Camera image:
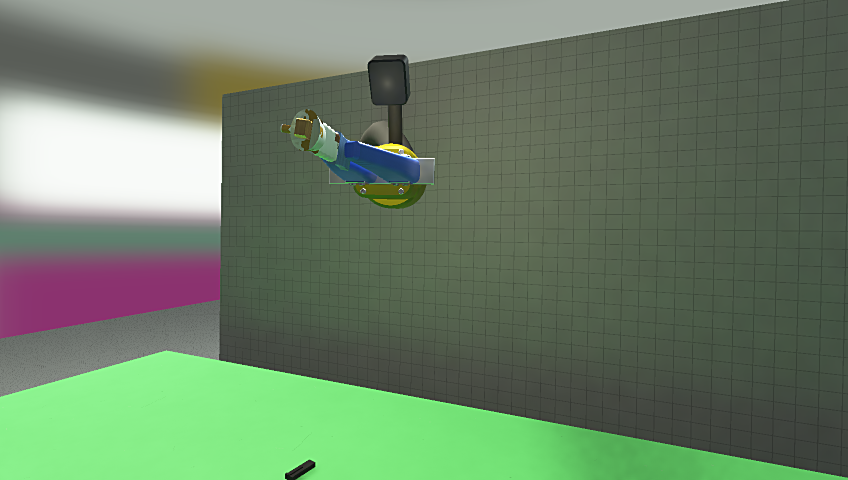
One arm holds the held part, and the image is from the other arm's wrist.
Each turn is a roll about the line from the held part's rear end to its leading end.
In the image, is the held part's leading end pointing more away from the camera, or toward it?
toward
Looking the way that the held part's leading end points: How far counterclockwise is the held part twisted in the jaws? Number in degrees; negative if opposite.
10
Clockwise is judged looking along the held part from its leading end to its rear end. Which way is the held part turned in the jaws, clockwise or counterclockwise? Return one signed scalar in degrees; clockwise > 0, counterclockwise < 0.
10
